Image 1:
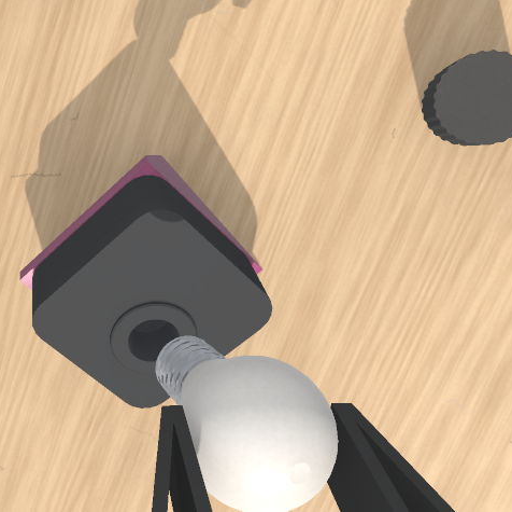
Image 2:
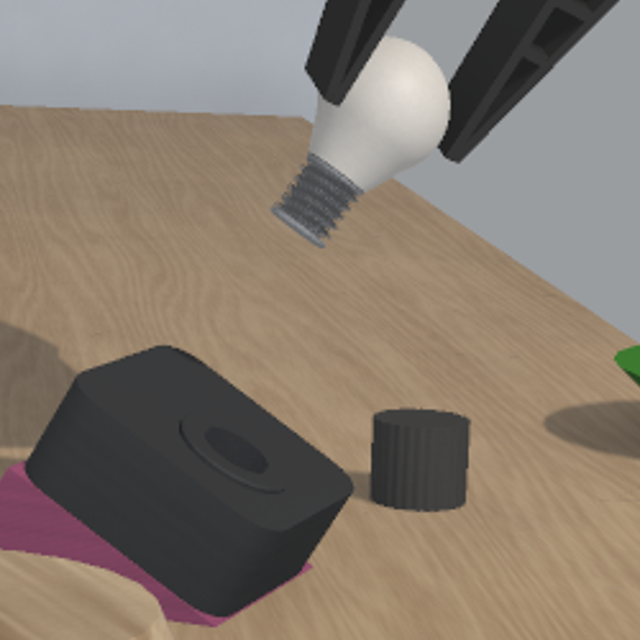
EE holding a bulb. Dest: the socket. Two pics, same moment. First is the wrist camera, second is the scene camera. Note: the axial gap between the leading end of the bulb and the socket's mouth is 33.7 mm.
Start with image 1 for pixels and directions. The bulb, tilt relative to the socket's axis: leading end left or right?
left

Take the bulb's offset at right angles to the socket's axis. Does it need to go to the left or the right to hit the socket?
left

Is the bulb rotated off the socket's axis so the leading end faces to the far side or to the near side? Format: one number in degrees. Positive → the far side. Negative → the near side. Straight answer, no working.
12

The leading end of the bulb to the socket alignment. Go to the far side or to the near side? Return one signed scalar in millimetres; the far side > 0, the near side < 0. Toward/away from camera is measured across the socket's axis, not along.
20

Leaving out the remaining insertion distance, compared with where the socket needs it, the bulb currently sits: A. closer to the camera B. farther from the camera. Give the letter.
A
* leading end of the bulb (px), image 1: [183, 364]
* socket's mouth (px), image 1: [154, 340]
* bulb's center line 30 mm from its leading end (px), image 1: [270, 445]
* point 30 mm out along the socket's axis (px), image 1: [176, 430]
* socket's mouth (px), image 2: [236, 449]
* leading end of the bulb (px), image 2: [296, 229]
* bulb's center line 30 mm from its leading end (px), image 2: [397, 86]
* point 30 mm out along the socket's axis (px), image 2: [324, 309]
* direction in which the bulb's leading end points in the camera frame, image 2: [-0.58, 0.81, 0.08]
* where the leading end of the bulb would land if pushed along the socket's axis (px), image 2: [201, 385]
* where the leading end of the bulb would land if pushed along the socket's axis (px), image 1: [155, 269]
